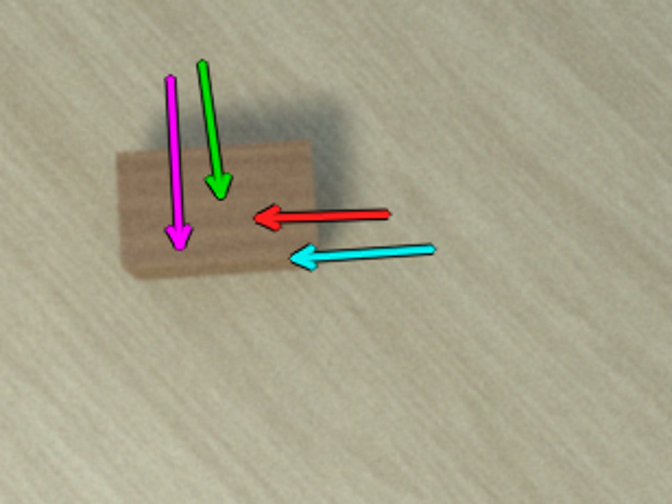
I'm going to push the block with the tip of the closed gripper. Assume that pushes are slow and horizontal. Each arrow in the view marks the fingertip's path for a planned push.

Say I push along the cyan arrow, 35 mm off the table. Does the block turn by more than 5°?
Yes.
